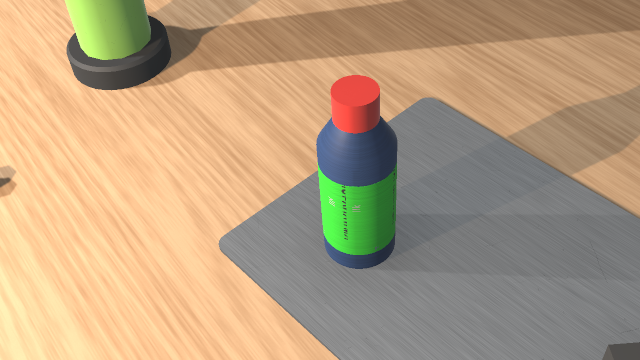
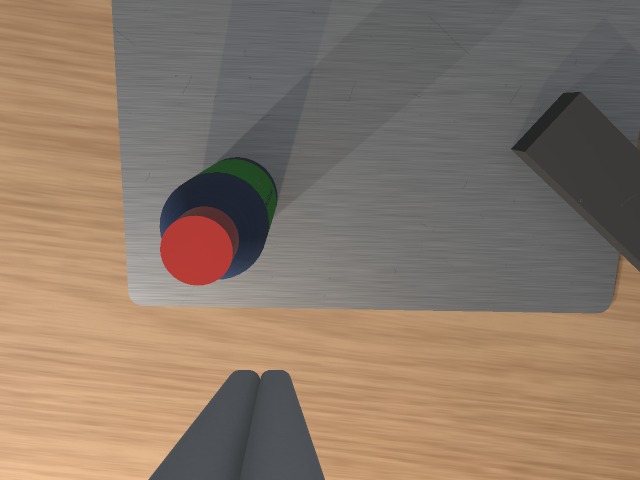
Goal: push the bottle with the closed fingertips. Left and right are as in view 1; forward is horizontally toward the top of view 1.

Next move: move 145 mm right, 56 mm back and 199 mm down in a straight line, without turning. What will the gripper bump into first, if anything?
Nothing
